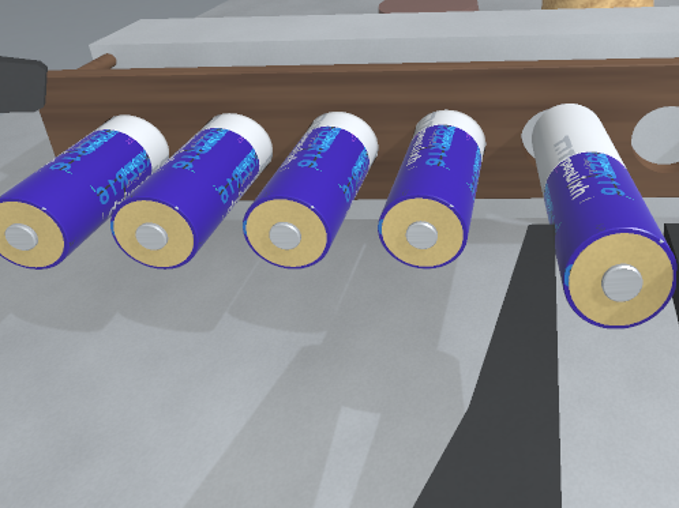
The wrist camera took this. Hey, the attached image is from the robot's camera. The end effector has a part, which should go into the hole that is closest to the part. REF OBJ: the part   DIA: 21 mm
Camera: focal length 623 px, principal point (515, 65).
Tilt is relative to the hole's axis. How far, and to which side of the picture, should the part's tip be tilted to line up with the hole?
6.2° to the right
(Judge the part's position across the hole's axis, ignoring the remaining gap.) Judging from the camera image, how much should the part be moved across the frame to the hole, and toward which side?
2.9 mm toward the left
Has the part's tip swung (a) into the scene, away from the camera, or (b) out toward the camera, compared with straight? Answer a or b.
a
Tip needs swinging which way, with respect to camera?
Toward the camera.
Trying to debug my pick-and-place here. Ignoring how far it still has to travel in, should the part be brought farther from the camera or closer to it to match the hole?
Farther
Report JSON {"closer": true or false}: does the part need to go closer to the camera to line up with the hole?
{"closer": false}
